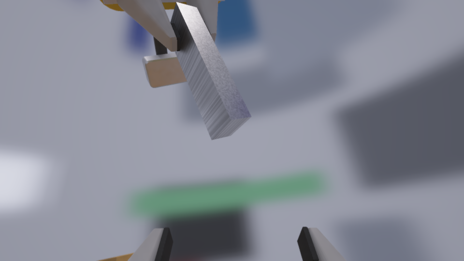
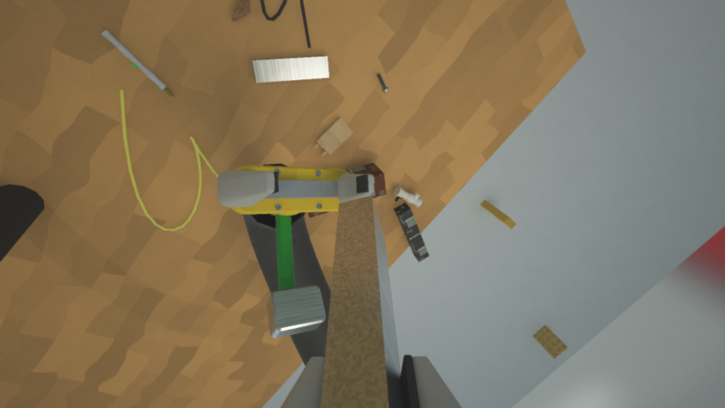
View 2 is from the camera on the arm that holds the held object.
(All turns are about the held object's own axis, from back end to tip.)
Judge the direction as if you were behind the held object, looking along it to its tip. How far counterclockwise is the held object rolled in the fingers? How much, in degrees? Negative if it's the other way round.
16

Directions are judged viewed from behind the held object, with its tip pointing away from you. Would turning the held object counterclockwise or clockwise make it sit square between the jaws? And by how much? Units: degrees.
16° clockwise
